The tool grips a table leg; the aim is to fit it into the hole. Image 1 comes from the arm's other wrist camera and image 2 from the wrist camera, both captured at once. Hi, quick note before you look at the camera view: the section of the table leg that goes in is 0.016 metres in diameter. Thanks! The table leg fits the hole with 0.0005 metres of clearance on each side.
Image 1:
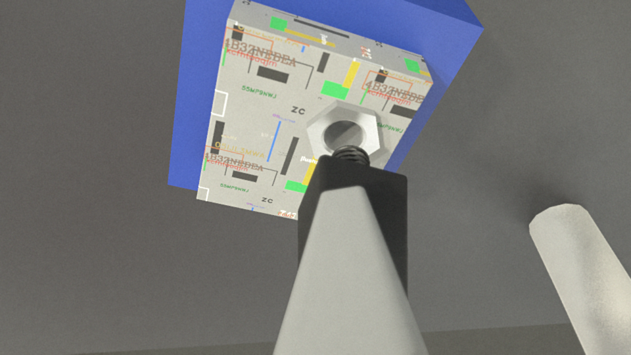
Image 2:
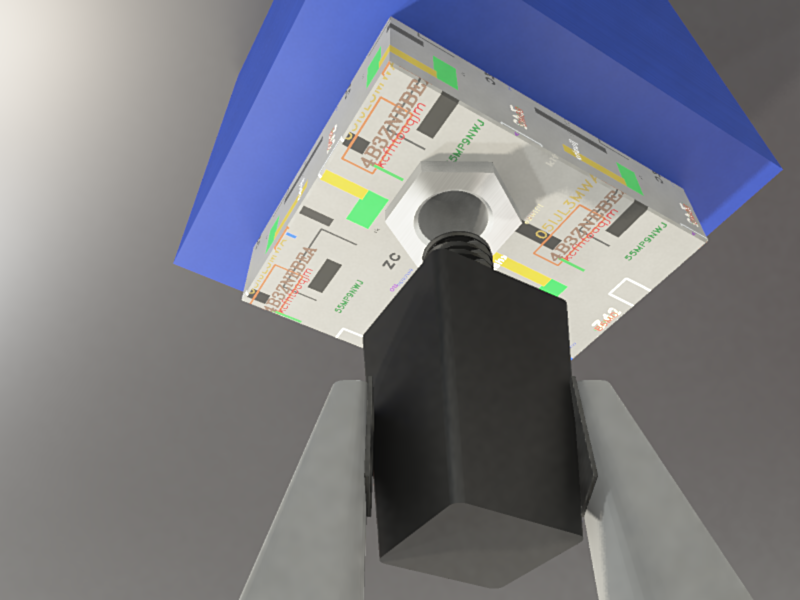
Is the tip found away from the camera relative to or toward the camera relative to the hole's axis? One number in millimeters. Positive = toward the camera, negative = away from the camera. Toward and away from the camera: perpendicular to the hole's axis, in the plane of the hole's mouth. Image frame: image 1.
+0.2
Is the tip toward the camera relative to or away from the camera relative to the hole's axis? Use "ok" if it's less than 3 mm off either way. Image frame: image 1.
ok
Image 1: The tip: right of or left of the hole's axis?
right
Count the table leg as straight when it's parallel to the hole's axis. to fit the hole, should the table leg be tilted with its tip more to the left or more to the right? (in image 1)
left
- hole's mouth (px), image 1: (343, 138)
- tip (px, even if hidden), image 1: (349, 159)
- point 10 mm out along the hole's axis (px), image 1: (345, 153)
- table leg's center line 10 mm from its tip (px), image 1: (349, 177)
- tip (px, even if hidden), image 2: (457, 255)
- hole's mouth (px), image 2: (453, 222)
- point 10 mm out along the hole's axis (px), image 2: (455, 249)
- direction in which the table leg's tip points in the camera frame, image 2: [0.00, -0.73, 0.68]
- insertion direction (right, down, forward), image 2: [0.00, -0.69, 0.72]
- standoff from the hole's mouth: 14.2 mm
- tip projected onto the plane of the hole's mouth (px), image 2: (453, 216)
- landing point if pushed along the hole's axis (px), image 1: (347, 137)
